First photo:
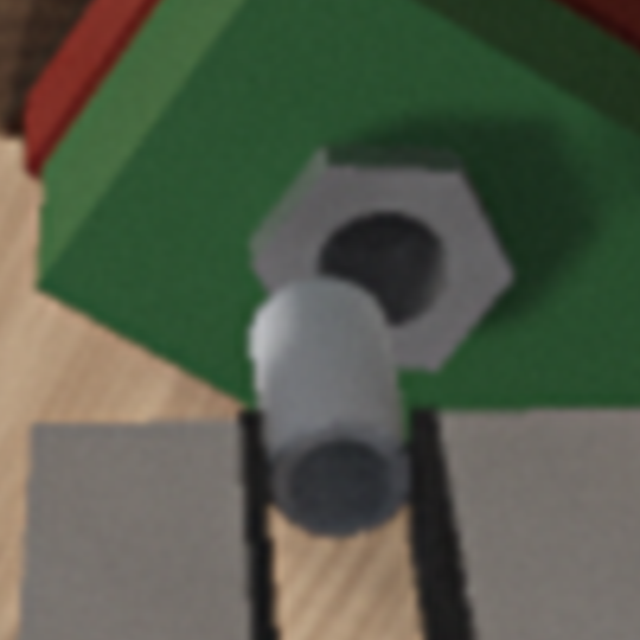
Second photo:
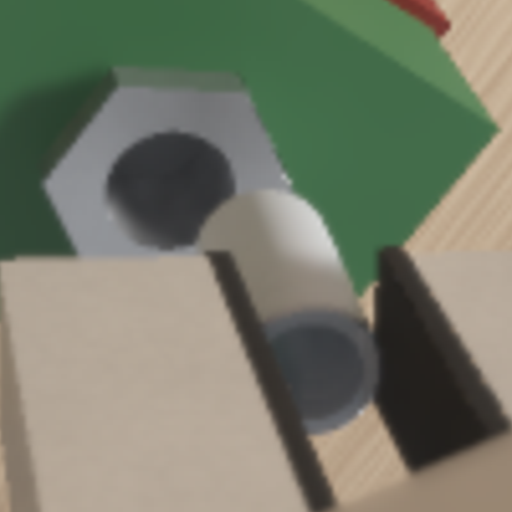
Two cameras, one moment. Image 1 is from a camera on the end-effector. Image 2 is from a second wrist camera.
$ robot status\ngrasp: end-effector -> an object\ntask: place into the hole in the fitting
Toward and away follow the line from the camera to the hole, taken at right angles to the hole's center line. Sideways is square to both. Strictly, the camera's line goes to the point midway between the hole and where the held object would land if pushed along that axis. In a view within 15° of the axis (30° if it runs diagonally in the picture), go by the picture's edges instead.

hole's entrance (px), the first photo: [383, 270]
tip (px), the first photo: [319, 336]
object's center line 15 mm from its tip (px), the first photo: [340, 478]
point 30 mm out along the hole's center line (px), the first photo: [428, 538]
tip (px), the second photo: [262, 250]
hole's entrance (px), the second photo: [170, 191]
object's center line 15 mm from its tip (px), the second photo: [308, 369]
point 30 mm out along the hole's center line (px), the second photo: [253, 444]
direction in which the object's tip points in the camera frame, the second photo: [-0.02, -0.27, 0.96]
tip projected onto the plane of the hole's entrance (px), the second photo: [238, 191]
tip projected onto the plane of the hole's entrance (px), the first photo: [312, 271]
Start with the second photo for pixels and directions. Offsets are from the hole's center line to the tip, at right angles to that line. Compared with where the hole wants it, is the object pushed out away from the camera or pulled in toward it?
Pushed out
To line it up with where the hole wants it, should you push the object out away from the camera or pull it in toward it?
Pull in
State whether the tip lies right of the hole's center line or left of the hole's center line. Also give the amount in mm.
right, 4 mm
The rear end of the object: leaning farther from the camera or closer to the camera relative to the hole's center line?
closer
